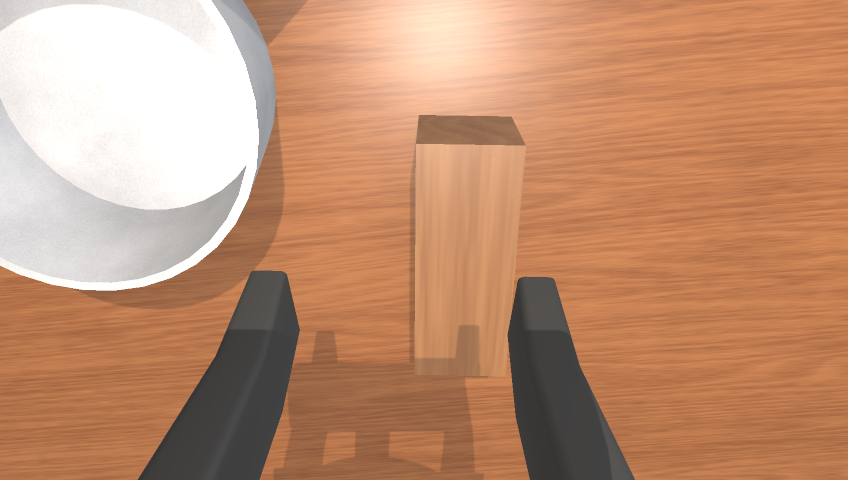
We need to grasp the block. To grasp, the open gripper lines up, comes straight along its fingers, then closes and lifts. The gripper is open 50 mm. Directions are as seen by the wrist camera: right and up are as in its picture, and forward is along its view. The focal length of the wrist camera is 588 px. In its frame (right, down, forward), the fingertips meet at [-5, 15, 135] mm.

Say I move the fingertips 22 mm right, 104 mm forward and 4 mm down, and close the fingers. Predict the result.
It's held firmly, and lifts cleanly.
